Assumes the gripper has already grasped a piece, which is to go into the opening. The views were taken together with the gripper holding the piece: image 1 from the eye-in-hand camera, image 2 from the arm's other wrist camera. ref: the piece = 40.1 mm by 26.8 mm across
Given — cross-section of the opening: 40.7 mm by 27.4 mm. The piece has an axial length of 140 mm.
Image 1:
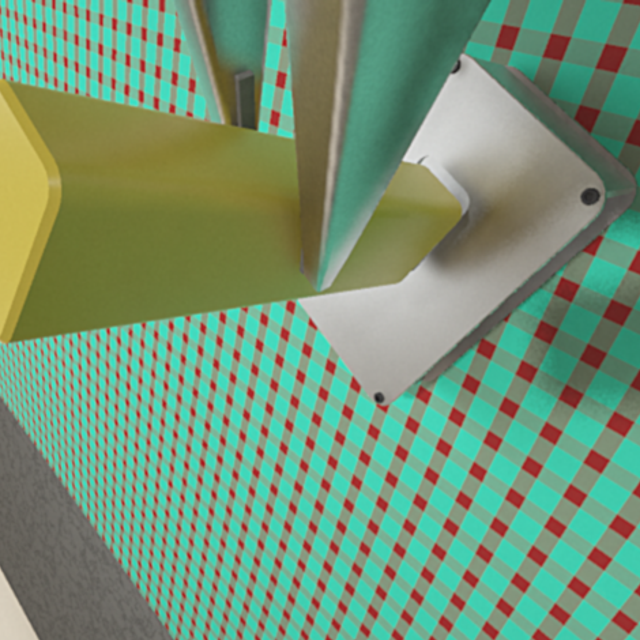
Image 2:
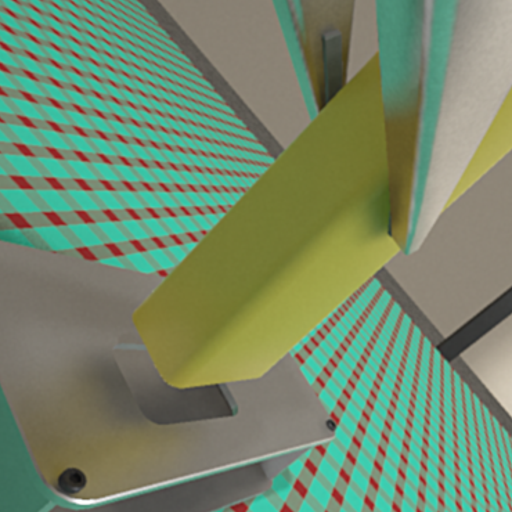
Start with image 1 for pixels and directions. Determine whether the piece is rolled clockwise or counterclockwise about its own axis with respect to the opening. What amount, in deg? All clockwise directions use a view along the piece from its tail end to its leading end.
0°
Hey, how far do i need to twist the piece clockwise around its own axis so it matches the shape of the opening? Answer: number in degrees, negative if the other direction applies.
0
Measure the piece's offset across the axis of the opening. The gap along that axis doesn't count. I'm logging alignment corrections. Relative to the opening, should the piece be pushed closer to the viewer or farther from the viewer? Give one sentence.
It should be pushed farther from the viewer.
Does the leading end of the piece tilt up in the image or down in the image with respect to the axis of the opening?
down
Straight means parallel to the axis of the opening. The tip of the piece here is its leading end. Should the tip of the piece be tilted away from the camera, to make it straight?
No
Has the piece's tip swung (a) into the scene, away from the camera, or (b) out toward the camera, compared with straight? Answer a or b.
a
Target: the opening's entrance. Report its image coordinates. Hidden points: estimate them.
(417, 216)
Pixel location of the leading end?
(407, 226)
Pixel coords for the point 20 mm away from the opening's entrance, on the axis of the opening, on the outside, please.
(386, 220)
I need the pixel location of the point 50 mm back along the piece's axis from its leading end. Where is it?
(324, 225)
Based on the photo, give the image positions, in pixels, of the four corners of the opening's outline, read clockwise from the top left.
(426, 149), (474, 201), (408, 277), (368, 229)
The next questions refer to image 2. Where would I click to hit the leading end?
(200, 347)
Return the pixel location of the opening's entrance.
(181, 382)
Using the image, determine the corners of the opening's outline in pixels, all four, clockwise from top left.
(106, 342), (205, 348), (243, 414), (148, 427)
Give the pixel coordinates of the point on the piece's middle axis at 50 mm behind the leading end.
(313, 237)
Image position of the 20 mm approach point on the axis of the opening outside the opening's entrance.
(228, 341)
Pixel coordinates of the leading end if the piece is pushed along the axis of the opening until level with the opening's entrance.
(174, 370)
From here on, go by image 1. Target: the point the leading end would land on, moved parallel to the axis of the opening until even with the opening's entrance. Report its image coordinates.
(424, 223)
